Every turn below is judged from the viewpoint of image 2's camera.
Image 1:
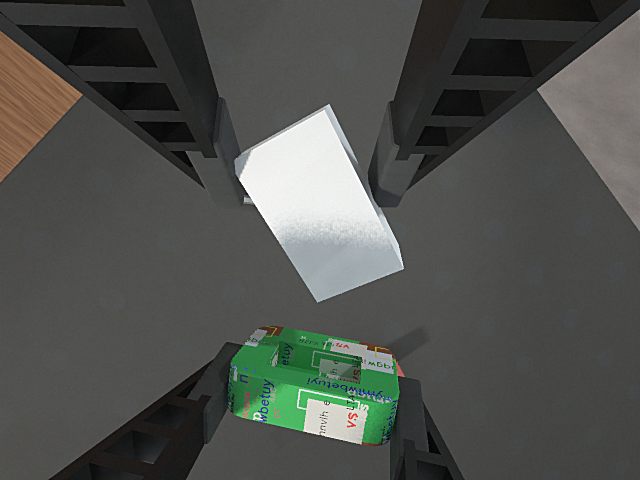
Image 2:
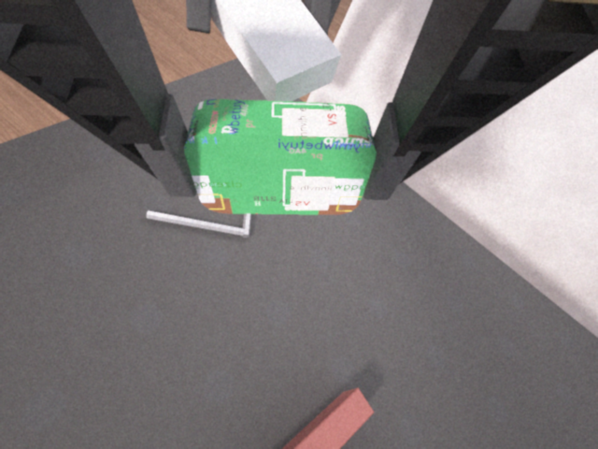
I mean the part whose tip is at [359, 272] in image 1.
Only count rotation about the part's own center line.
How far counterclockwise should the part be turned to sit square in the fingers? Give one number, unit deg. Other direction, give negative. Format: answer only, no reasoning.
-9

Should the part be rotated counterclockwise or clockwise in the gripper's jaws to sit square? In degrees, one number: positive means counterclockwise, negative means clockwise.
-9
